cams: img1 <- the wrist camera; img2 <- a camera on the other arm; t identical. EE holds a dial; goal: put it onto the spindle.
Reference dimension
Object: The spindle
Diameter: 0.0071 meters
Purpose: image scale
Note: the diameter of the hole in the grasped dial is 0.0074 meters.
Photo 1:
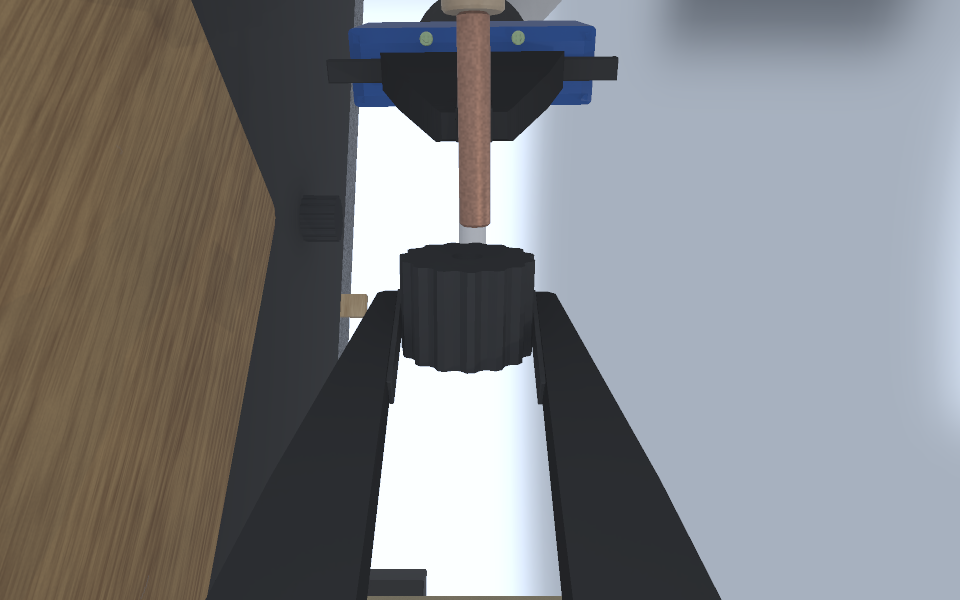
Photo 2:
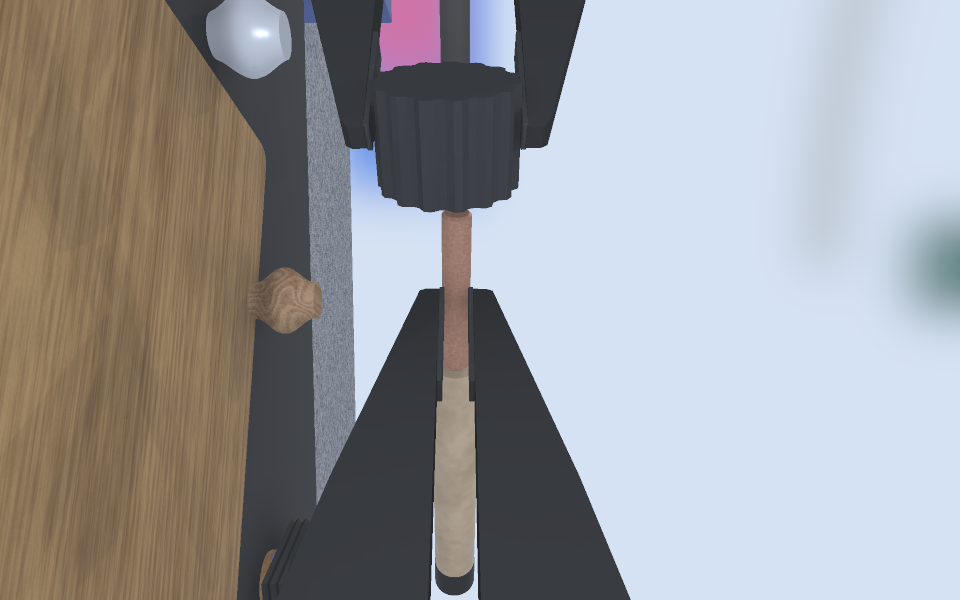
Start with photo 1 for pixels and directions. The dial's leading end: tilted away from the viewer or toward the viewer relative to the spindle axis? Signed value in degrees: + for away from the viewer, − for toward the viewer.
0
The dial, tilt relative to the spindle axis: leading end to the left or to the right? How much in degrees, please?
1 degree right
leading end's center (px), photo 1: x=467, y=256
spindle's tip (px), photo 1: x=475, y=225
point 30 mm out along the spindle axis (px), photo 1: x=476, y=348
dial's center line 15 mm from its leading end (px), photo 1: x=466, y=317
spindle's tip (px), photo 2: x=456, y=212
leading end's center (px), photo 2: x=448, y=182
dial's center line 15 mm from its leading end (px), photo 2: x=447, y=116
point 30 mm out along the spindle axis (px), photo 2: x=457, y=79
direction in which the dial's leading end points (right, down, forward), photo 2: [0.00, 0.83, 0.55]
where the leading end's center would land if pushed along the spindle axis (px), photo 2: x=448, y=211
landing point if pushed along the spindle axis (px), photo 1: x=466, y=225
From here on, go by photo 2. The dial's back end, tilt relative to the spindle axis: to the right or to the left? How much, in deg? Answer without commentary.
1 degree left
